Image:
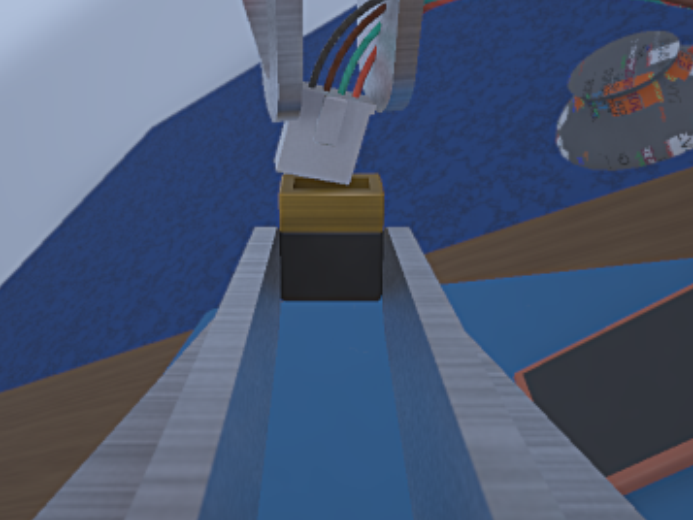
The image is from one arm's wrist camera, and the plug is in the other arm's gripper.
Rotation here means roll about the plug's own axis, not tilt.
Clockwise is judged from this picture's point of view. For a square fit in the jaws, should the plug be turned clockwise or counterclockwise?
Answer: counterclockwise
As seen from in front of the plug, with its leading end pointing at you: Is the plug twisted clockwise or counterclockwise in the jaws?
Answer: counterclockwise
